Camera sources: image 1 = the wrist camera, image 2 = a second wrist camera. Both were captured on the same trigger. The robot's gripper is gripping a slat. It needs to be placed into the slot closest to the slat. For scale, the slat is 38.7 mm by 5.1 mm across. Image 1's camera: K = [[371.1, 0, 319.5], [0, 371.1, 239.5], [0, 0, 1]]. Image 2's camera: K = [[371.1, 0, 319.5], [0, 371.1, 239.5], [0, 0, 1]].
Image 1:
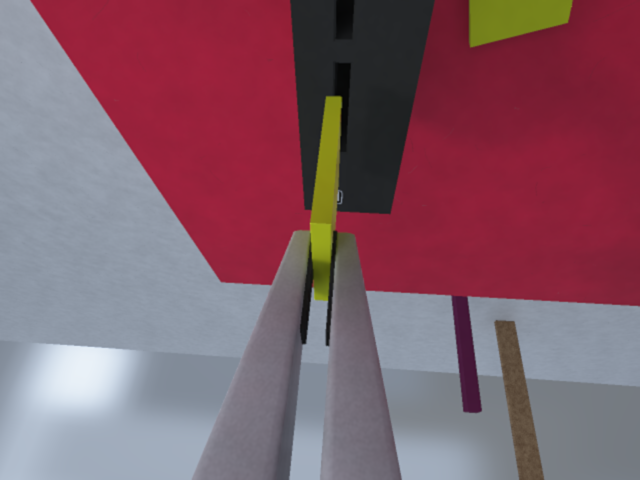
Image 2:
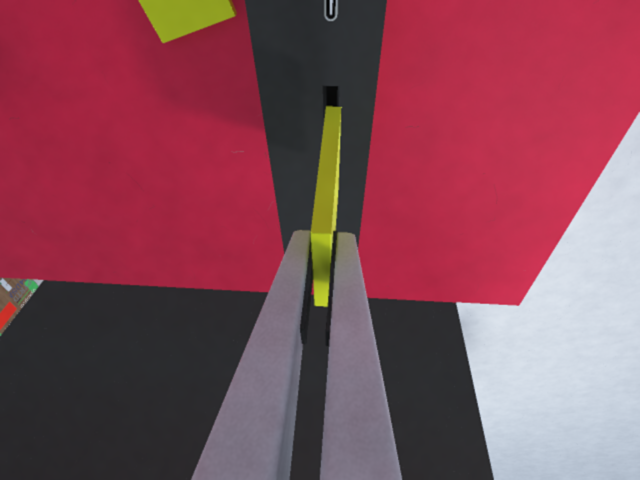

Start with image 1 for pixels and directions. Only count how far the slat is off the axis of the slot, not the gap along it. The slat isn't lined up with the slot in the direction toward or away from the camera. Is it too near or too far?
Too far
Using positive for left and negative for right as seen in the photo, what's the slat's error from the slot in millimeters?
+2.1 mm
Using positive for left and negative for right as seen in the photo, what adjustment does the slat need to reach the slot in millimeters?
-2.1 mm
